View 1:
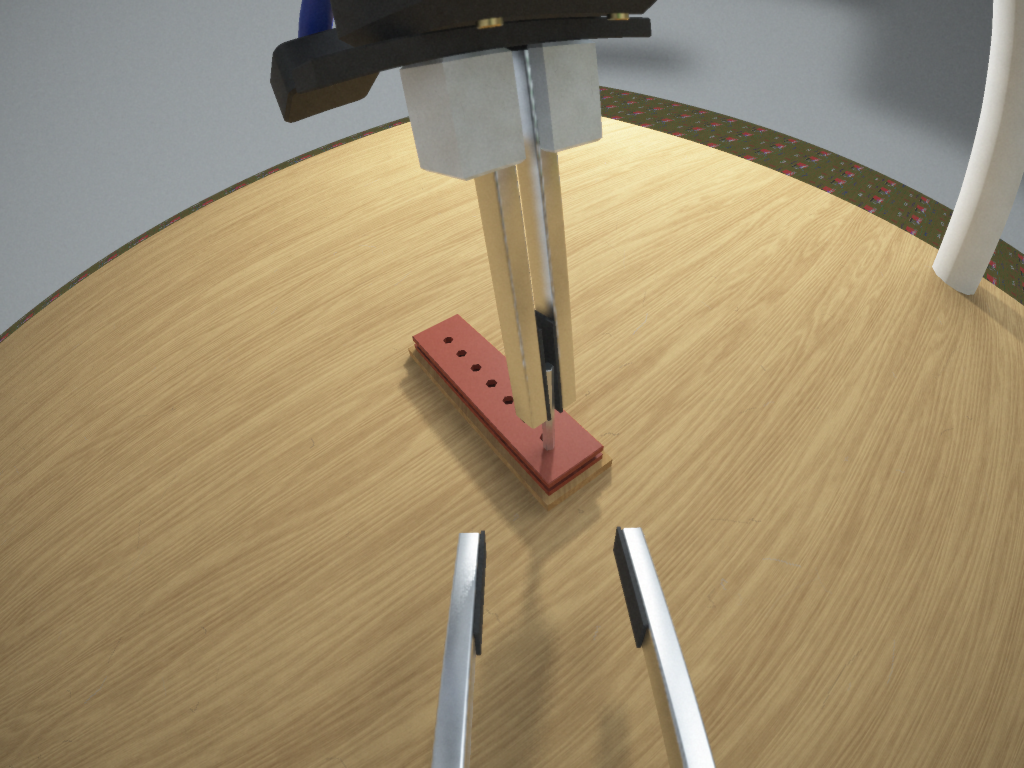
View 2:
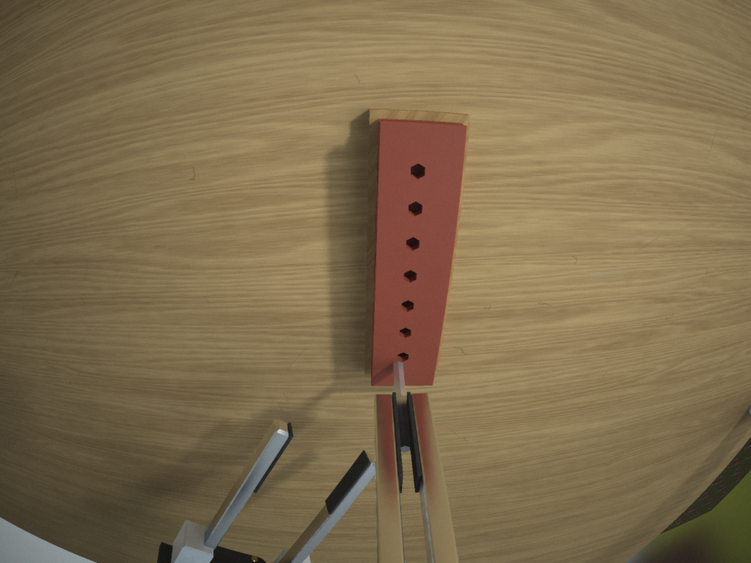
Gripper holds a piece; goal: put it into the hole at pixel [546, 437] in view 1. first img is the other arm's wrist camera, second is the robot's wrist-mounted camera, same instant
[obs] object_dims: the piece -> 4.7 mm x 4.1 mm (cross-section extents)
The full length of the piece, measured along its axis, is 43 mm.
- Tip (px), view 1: (548, 446)
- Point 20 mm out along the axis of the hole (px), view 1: (544, 404)
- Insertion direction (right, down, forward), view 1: [0.08, 0.69, 0.72]
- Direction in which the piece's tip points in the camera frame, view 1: [0.08, 0.69, 0.72]
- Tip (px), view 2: (397, 364)
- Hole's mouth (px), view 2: (402, 357)
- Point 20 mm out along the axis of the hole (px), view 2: (406, 392)
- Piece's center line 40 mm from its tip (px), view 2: (404, 441)
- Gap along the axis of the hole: 0.2 mm
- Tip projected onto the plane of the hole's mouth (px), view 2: (397, 364)
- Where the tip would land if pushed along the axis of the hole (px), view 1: (548, 446)
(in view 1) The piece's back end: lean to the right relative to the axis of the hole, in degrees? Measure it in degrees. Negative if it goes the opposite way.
0.0
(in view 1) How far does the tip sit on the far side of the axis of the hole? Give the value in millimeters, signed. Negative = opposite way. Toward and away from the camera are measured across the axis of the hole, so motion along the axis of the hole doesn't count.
-4.4
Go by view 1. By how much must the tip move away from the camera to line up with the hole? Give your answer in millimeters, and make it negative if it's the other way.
4.4
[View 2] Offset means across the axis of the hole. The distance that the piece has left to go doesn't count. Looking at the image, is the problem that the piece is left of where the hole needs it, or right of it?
It's left of it.
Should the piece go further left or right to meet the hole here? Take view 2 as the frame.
right
